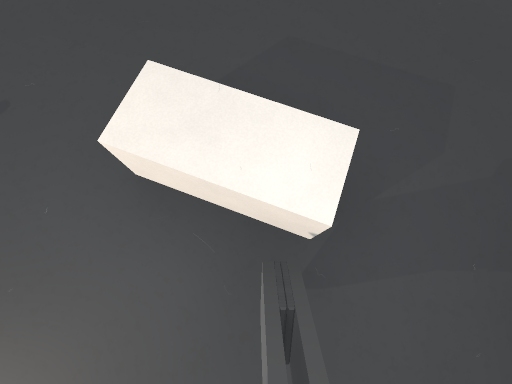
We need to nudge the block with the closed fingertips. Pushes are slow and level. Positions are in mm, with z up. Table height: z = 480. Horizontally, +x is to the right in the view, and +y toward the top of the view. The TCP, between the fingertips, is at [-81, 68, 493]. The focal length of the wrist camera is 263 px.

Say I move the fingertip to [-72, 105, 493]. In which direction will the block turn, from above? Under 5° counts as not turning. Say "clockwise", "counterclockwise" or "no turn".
counterclockwise

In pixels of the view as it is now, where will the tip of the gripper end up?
[298, 187]

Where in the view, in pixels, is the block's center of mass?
[233, 154]

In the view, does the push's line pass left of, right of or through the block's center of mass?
Right of it

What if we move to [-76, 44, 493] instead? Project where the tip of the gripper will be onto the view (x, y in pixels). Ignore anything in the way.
[296, 360]

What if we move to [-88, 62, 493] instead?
[259, 302]
